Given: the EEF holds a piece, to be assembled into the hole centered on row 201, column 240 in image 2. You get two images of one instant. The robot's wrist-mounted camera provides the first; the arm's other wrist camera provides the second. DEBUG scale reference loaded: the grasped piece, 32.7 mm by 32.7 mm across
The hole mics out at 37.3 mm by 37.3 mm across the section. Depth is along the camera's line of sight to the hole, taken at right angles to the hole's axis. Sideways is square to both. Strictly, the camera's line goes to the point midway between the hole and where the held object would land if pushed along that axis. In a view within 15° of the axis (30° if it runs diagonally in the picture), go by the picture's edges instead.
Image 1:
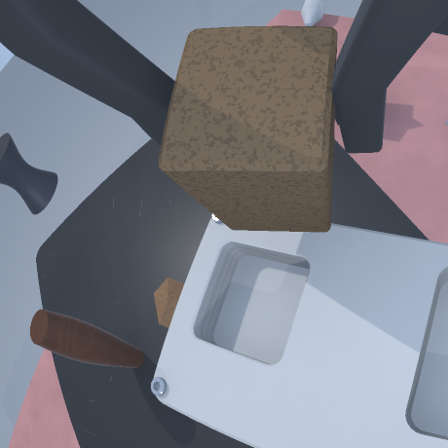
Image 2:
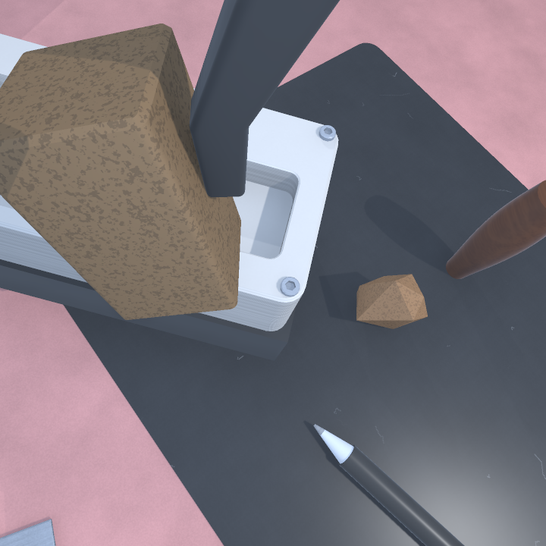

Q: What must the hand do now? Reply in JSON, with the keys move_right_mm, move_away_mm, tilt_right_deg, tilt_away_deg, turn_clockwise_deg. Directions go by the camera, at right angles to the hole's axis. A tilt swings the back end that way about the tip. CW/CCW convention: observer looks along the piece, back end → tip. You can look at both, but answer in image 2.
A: {"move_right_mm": 18.0, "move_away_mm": 32.5, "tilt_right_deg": 16, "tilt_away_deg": -15, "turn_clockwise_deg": 15}
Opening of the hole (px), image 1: [247, 298]
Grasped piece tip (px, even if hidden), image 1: [282, 181]
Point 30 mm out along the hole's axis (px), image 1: [198, 267]
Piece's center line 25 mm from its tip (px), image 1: [270, 152]
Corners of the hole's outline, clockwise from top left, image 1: [224, 239], [312, 258], [278, 367], [189, 334]
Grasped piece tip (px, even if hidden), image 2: [186, 267]
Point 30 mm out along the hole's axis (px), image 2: [245, 148]
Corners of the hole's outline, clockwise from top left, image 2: [206, 148], [300, 174], [278, 260], [174, 232]
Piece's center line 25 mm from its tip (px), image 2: [150, 208]
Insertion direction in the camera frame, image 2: [-0.12, 0.35, 0.93]
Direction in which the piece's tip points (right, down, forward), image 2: [0.18, 0.56, 0.81]
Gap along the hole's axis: 17.0 mm
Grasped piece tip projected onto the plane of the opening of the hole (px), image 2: [190, 287]
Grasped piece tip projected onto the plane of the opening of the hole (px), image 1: [300, 206]
